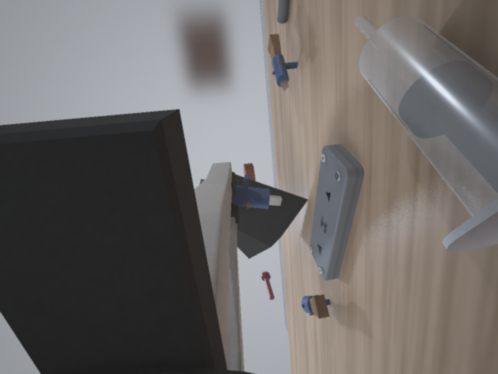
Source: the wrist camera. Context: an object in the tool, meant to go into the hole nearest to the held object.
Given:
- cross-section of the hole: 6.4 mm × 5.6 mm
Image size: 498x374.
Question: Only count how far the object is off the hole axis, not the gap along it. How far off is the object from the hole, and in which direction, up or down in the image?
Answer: 1.1 mm up
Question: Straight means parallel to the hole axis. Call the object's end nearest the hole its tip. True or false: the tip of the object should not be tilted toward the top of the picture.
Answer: False
